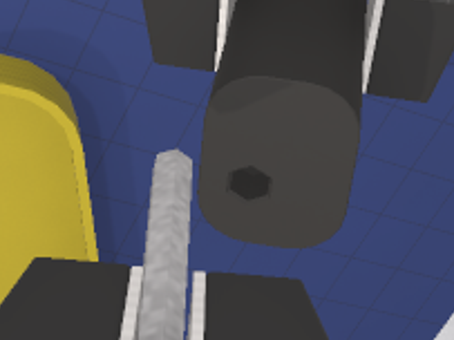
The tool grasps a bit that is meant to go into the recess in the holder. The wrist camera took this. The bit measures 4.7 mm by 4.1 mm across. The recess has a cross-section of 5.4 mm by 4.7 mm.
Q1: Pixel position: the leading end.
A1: x=173, y=164
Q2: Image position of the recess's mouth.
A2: x=249, y=185
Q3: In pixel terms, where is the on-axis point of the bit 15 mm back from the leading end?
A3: x=166, y=253
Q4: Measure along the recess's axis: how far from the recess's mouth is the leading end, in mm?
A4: 9 mm
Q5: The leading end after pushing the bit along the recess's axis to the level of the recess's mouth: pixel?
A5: x=185, y=120
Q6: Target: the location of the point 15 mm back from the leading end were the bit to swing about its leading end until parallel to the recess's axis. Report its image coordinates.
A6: x=146, y=251
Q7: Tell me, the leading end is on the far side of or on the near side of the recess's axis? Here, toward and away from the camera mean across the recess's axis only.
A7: Near side
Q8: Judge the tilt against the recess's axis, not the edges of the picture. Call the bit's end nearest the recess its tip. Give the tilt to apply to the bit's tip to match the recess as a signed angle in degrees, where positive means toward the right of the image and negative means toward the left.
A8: +7°
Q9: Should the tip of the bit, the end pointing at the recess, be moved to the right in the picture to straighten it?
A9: Yes
